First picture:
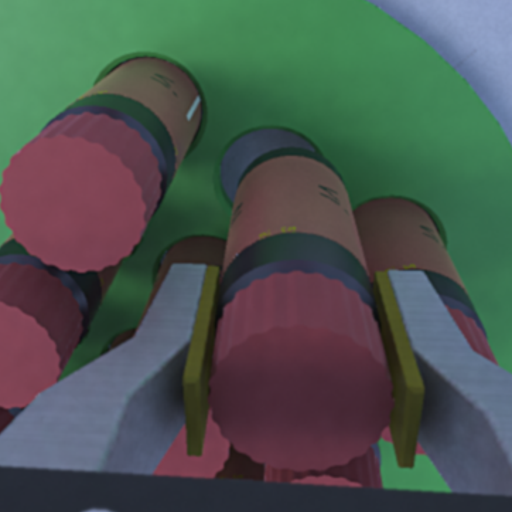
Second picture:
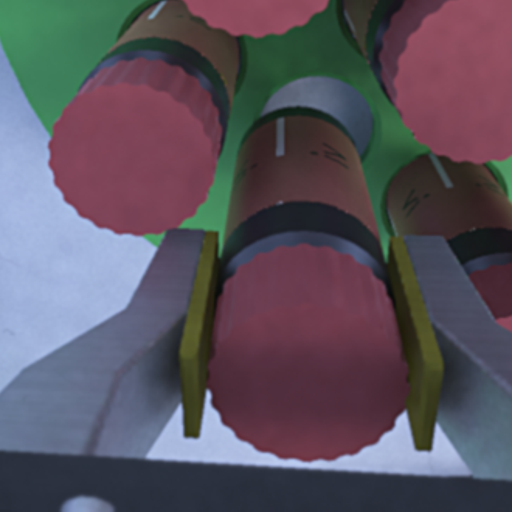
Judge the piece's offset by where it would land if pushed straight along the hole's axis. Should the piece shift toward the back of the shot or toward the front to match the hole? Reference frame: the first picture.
Toward the back
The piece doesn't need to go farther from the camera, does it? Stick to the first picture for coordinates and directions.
Yes, it does.
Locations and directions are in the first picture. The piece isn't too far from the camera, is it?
No, it isn't.
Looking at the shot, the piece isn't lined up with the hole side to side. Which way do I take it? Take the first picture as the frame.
Left
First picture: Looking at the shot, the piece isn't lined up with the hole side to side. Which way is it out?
Right
